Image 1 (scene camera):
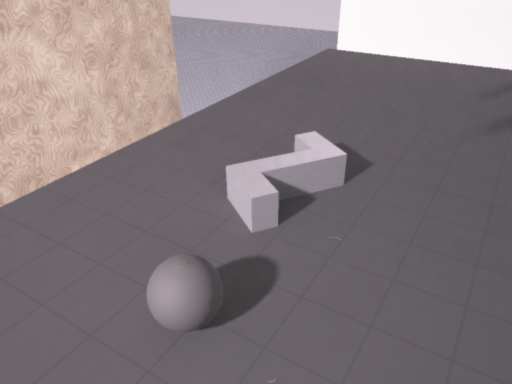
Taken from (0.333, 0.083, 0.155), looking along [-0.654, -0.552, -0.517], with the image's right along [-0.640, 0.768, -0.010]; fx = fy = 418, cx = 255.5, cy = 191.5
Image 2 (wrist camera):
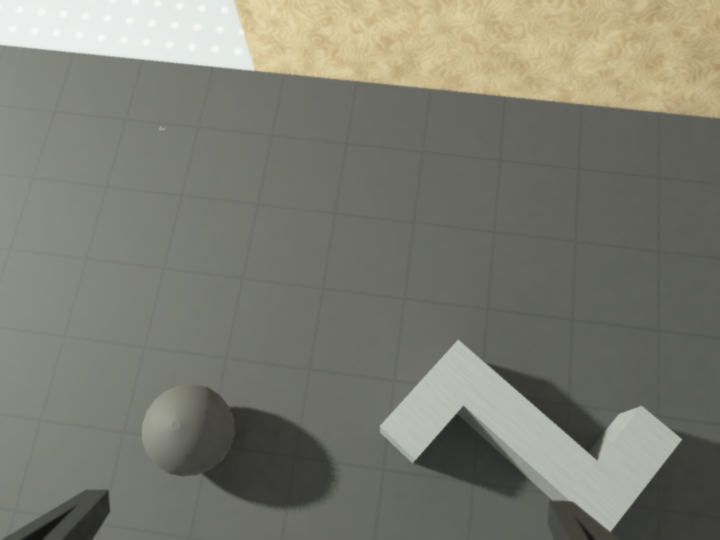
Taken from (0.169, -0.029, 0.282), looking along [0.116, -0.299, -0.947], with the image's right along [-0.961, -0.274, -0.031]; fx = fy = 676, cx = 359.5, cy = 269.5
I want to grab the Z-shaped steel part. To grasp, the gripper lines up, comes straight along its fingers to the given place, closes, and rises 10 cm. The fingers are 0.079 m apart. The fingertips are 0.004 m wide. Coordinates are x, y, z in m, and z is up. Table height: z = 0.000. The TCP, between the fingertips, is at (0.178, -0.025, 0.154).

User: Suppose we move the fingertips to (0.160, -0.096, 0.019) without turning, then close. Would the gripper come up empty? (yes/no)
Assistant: yes
